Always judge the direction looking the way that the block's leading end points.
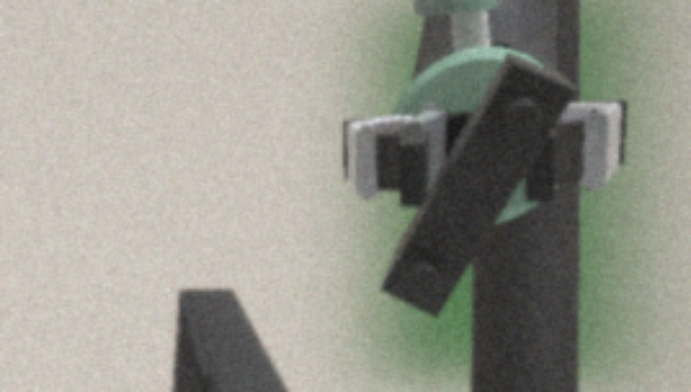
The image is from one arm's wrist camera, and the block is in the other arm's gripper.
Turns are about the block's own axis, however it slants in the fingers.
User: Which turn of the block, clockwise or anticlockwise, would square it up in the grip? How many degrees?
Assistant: Clockwise, 29°

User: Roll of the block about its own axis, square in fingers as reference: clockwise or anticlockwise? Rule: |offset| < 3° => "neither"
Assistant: Anticlockwise

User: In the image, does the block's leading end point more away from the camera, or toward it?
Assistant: Toward
